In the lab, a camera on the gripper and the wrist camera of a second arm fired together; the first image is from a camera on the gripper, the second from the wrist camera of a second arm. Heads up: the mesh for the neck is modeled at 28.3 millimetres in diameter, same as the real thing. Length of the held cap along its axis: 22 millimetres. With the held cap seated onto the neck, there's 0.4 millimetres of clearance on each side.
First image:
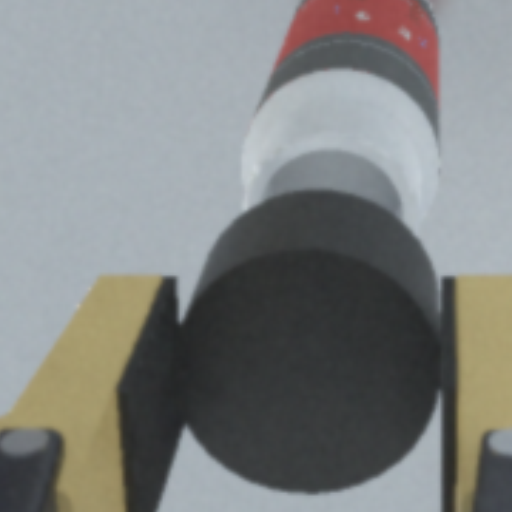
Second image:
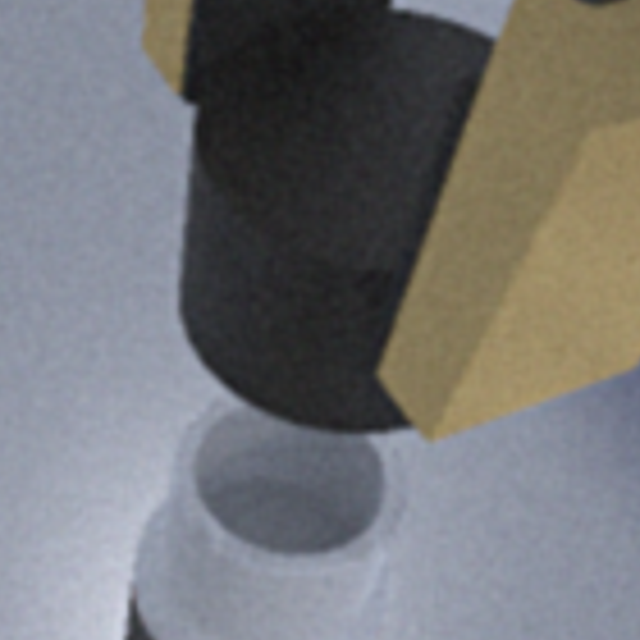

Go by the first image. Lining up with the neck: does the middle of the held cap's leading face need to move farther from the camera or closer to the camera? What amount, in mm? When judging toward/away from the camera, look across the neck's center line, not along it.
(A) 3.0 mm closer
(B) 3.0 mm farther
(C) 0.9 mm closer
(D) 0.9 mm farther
C
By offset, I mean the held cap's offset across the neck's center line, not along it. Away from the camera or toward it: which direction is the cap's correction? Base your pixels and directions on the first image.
Toward the camera.
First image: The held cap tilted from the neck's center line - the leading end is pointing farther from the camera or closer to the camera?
Farther
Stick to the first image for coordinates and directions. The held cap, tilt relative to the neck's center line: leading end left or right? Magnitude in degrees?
0 degrees
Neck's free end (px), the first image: (331, 217)
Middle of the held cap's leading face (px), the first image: (319, 301)
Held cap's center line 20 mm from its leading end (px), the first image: (307, 368)
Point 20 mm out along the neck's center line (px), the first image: (320, 271)
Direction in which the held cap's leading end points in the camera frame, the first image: [-0.01, -0.26, 0.97]
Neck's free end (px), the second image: (290, 474)
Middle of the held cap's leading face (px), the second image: (342, 304)
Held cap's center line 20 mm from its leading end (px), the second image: (380, 146)
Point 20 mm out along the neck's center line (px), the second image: (321, 362)
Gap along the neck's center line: 28.0 mm
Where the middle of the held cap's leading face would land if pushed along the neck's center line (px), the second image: (295, 469)
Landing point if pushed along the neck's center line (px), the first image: (333, 222)
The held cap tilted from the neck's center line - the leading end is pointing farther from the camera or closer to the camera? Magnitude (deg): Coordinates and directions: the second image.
Farther, 1 degree
